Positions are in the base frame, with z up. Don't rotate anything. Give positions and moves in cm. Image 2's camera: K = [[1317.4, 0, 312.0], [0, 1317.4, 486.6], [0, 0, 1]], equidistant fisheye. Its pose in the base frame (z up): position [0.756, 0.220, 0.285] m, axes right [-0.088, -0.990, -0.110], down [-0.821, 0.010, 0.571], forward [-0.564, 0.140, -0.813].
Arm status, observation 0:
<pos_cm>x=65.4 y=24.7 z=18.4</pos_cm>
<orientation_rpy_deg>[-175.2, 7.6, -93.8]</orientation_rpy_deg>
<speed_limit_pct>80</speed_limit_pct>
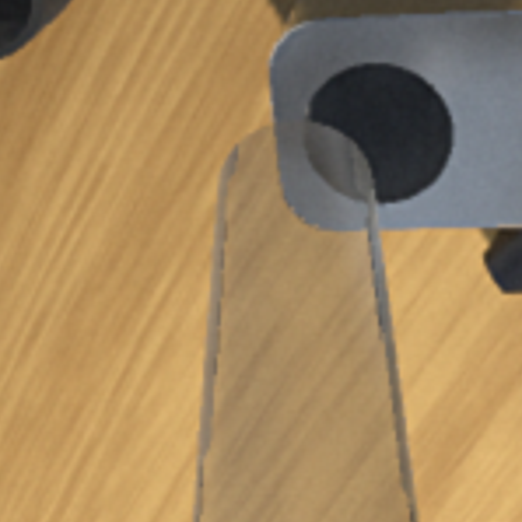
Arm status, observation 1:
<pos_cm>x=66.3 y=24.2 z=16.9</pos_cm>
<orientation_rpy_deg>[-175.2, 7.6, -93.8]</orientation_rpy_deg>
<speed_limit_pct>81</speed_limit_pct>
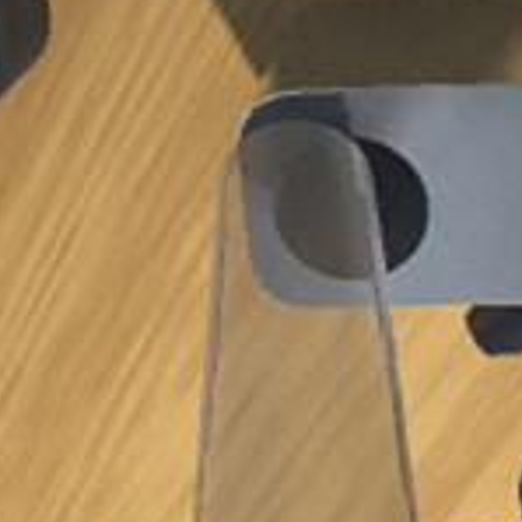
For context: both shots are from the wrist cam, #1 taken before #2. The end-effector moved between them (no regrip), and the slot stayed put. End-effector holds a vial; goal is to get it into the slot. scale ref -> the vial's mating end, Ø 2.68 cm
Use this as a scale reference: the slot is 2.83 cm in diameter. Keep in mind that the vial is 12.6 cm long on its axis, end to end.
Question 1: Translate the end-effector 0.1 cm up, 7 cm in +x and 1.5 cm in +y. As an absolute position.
x=73.3 y=25.7 z=17.0
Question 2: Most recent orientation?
[-175.2, 7.6, -93.8]
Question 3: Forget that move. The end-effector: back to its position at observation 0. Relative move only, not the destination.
x=-0.9 y=0.5 z=1.5
